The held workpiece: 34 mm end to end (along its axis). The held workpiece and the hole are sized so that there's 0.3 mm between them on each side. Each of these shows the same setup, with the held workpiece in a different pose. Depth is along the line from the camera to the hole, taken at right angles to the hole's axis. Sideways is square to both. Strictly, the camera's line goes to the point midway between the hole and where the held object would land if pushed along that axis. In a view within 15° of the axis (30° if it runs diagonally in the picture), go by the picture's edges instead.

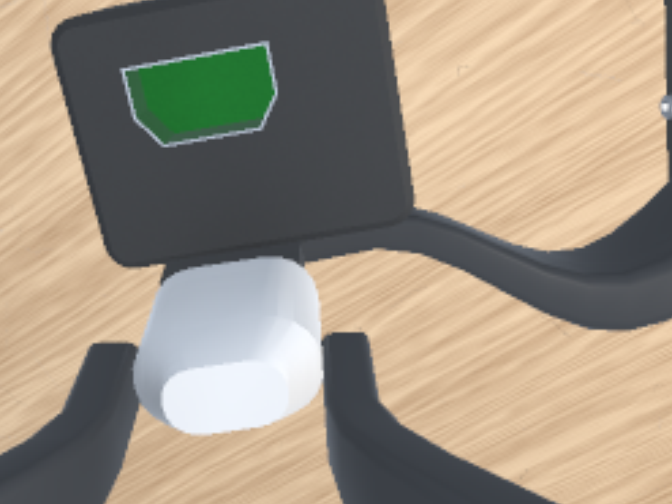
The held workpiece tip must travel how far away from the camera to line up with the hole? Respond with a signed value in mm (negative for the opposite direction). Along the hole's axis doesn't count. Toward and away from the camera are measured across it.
-21.7

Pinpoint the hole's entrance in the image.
(203, 97)

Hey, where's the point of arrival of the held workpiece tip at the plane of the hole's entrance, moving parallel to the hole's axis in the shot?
(243, 273)

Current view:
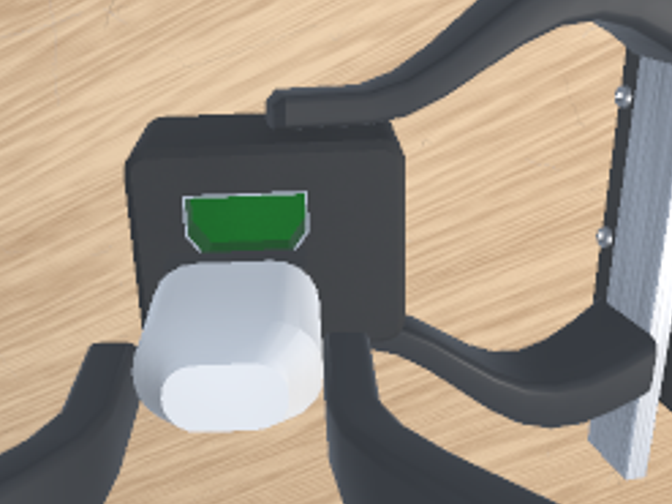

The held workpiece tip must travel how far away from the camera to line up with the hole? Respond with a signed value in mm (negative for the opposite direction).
0.0

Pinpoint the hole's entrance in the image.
(246, 227)

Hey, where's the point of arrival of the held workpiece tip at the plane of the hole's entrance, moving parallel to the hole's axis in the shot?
(246, 227)

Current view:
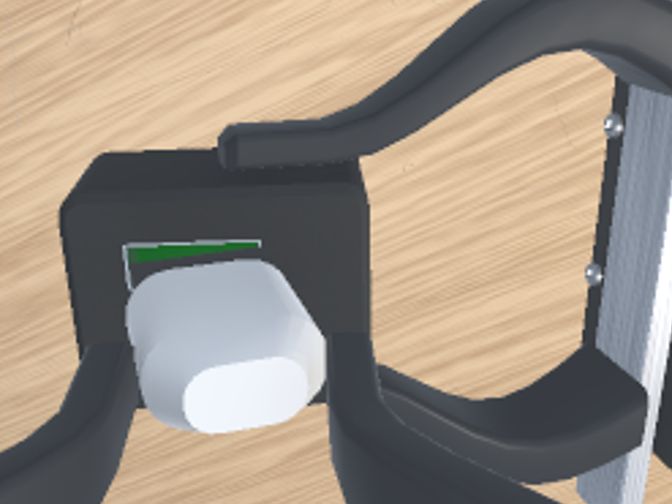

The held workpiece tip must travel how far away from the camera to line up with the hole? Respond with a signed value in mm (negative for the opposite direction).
2.4

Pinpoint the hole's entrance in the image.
(195, 277)

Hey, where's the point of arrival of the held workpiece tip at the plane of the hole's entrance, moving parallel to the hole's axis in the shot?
(205, 265)

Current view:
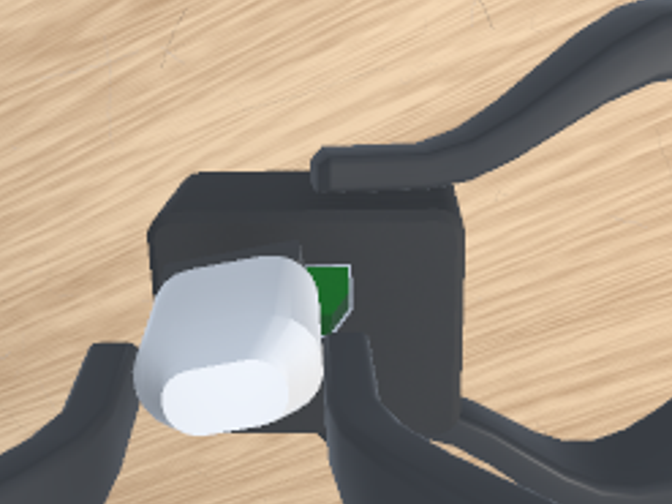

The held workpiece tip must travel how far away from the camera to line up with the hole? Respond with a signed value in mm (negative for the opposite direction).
2.3

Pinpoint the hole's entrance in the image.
(282, 301)

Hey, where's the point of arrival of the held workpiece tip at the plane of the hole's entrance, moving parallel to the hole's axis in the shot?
(242, 275)

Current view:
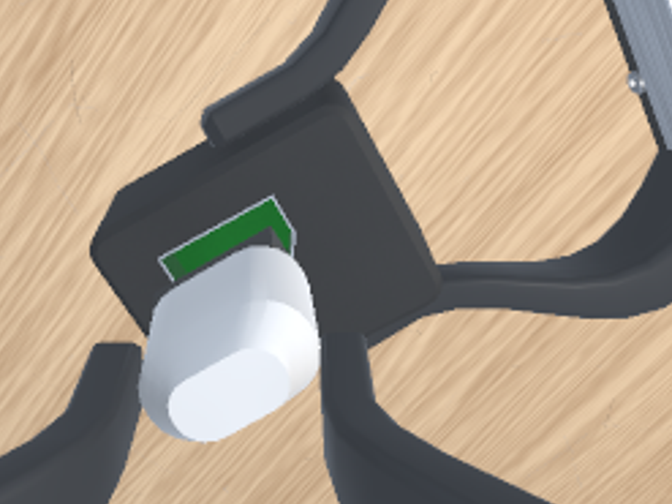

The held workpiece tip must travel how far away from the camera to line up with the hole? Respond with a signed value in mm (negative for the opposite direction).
0.0

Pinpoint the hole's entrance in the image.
(233, 257)

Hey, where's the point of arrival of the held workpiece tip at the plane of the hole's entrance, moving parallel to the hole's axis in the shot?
(234, 257)
